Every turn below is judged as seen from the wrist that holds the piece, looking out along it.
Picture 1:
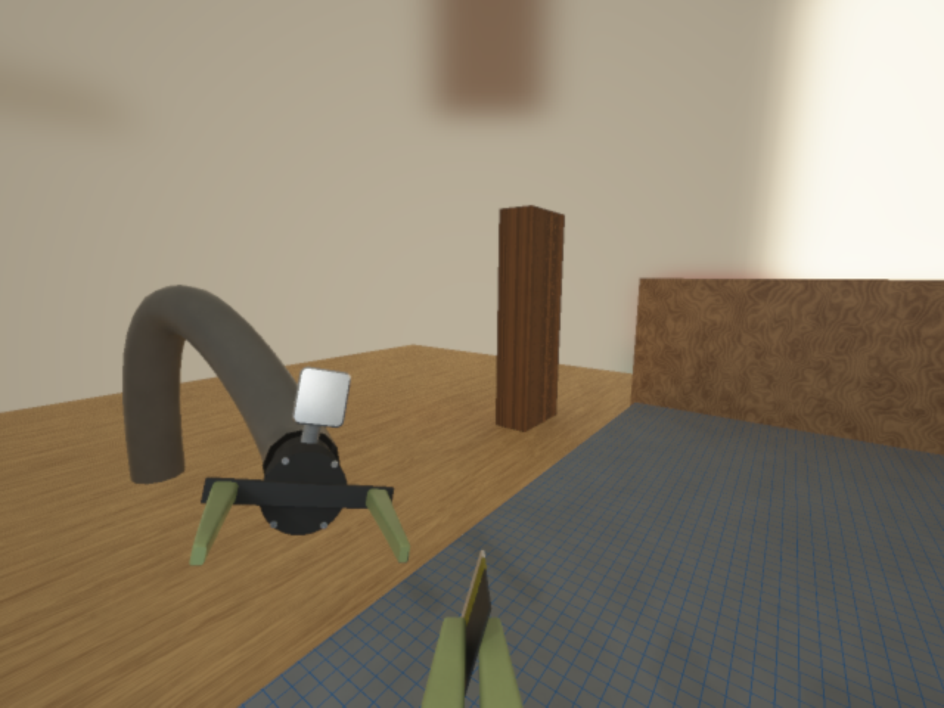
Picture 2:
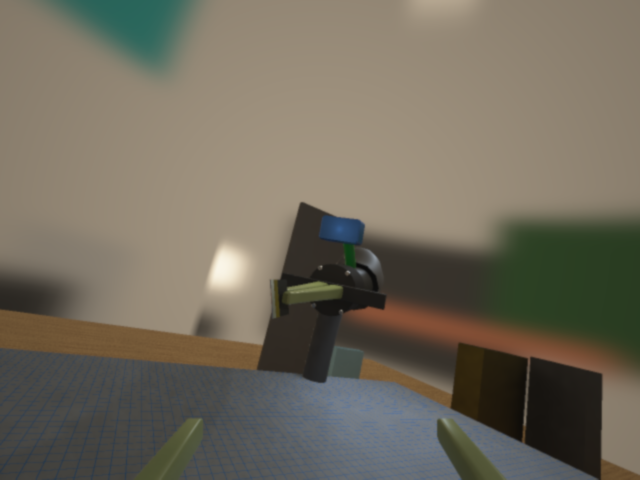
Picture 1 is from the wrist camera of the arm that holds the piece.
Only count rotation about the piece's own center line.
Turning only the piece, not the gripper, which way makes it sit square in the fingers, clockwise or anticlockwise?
Anticlockwise
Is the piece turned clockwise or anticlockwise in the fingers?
Clockwise
